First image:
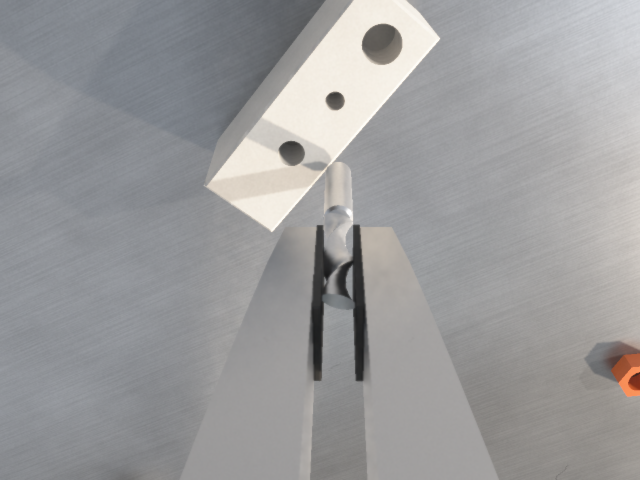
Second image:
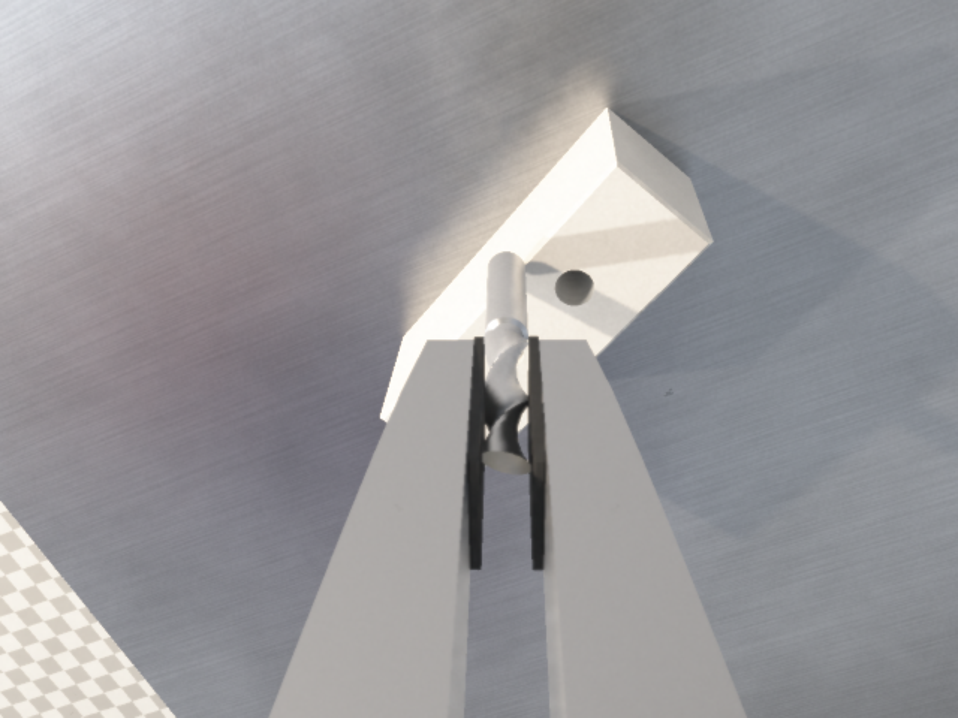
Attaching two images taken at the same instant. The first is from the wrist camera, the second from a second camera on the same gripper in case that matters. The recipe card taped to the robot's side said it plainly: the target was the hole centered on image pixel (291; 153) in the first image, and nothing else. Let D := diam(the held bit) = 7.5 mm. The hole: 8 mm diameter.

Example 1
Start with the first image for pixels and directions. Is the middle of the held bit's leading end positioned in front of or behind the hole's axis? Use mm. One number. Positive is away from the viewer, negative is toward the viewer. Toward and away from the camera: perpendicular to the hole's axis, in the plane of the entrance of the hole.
5.6

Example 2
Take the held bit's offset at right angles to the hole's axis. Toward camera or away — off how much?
5.6 mm away from the camera.

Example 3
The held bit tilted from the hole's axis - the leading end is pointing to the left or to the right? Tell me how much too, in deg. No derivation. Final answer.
3° right

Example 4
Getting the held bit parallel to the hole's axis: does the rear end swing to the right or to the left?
right

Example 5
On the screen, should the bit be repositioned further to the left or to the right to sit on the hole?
It should be repositioned further to the left.

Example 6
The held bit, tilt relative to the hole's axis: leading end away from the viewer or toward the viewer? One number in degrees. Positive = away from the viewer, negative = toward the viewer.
0

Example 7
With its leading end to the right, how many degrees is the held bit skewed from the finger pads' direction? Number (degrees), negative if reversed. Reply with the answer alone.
0

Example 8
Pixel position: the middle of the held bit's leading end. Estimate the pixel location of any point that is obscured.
(338, 172)

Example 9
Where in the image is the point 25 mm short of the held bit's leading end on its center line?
(338, 210)

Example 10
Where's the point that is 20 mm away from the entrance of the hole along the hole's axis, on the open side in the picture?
(290, 181)

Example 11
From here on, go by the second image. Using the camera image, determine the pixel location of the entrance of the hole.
(574, 288)

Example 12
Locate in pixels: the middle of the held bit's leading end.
(506, 267)

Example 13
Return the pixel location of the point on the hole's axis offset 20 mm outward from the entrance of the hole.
(576, 332)

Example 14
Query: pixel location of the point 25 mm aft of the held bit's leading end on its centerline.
(506, 324)

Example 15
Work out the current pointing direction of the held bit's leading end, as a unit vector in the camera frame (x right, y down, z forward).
[0.02, -0.48, 0.88]

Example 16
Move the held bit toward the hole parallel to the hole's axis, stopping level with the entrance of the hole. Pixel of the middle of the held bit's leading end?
(506, 262)

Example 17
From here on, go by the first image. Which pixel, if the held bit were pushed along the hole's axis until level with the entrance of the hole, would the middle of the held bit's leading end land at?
(337, 169)

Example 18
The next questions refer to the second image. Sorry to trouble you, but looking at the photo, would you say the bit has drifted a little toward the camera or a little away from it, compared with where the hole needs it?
toward

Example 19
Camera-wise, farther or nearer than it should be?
Nearer

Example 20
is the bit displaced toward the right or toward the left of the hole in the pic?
toward the left

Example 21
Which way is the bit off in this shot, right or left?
It's off to the left.

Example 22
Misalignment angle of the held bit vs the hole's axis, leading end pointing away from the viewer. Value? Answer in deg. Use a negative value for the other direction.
0

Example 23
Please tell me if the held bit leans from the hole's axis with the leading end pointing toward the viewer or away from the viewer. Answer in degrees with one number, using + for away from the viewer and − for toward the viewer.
0
